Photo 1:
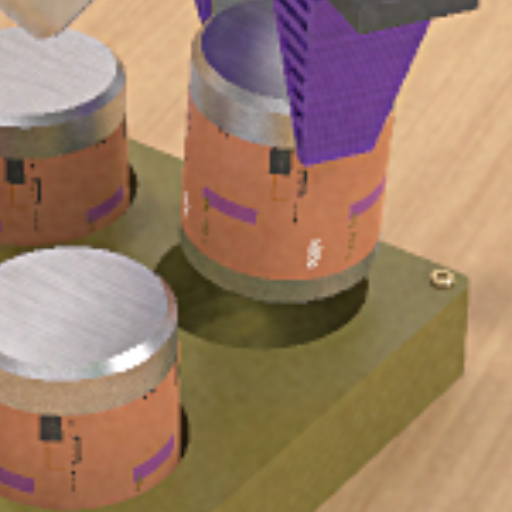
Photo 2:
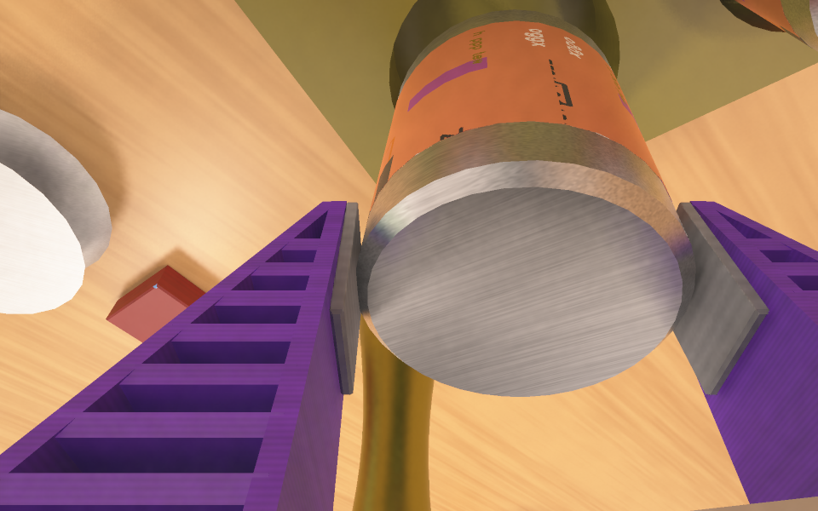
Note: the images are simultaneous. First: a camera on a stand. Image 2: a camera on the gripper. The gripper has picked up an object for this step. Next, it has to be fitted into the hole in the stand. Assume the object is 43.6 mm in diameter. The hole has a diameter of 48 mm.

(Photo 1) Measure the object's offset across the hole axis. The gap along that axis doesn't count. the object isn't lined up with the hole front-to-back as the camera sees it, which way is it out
back, away from the camera

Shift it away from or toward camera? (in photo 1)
Toward

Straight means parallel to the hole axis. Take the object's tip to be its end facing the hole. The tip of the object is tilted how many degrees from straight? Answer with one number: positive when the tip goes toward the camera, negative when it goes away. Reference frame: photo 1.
-3°

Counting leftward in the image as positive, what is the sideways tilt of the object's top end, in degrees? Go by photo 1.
-3°

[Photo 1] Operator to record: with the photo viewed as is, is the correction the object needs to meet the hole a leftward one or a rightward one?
Leftward

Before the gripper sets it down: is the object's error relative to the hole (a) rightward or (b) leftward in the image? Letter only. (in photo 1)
a

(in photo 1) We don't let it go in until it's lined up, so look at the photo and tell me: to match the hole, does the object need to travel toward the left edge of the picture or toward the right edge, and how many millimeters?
Toward the left edge, 4 mm
